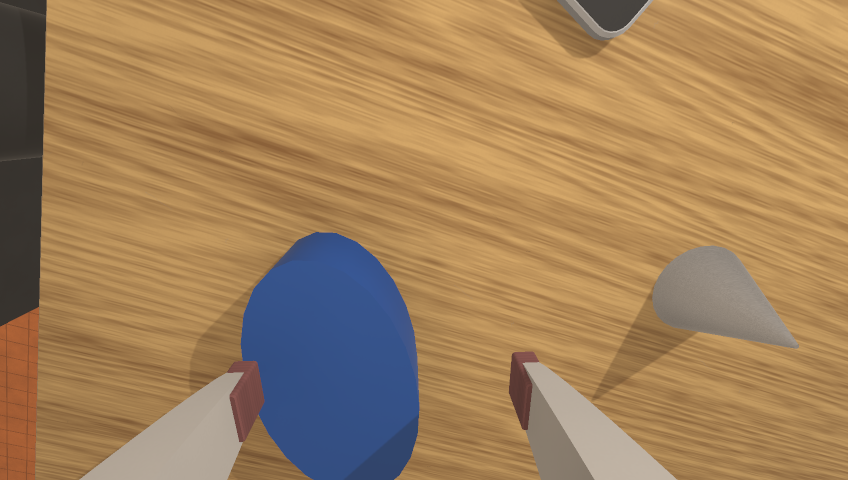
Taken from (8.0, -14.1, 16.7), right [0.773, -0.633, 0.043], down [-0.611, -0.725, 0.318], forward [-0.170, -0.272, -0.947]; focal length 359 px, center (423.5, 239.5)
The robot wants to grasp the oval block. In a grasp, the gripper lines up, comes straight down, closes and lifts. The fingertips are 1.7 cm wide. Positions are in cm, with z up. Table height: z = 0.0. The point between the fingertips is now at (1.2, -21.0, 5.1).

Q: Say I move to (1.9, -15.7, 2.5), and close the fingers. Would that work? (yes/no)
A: no

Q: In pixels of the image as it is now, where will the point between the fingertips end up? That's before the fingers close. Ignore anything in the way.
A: (319, 249)
